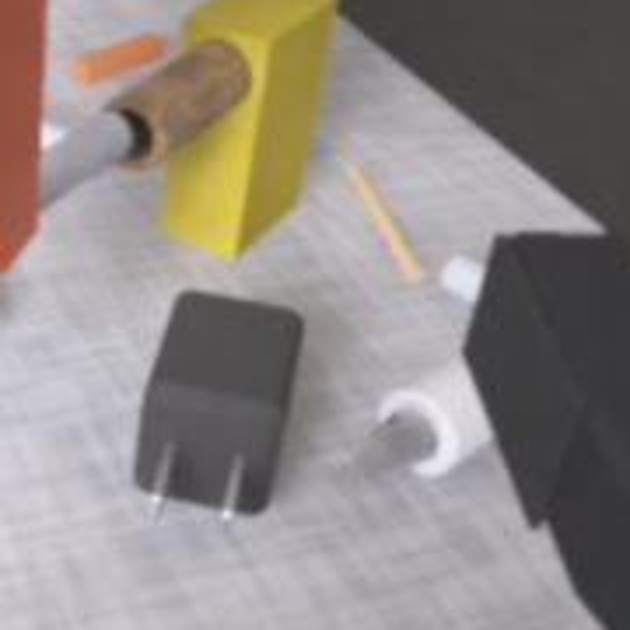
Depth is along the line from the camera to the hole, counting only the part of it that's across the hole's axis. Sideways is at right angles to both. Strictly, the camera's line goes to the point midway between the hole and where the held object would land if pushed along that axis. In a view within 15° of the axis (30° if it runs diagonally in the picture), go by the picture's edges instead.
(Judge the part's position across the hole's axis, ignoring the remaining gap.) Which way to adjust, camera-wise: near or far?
Far.
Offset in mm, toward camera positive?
2 mm
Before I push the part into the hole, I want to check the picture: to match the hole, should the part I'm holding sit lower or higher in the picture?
lower
